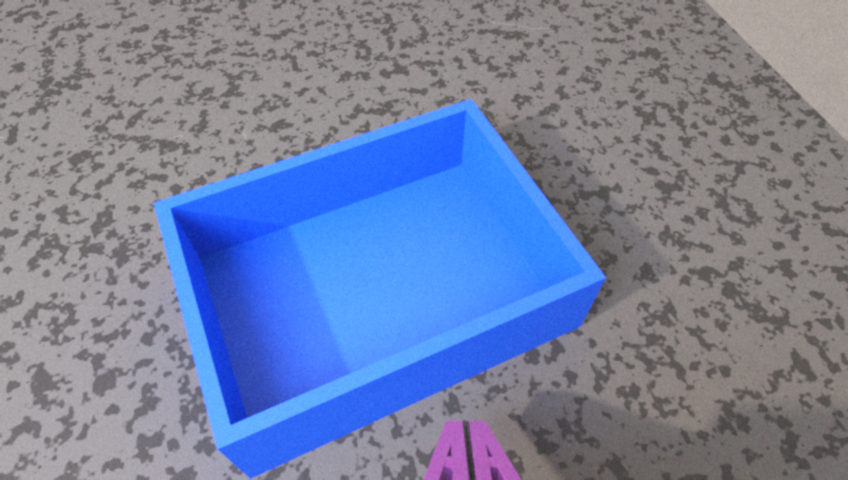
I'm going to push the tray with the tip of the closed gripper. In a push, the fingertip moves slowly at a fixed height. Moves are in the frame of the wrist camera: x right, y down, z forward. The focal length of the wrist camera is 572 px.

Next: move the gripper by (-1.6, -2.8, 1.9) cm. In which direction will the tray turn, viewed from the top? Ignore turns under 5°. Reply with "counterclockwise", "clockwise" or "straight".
straight

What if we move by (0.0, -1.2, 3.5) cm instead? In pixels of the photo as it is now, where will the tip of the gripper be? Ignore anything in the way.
(456, 353)

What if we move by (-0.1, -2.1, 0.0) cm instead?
(462, 349)

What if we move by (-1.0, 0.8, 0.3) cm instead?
(422, 466)
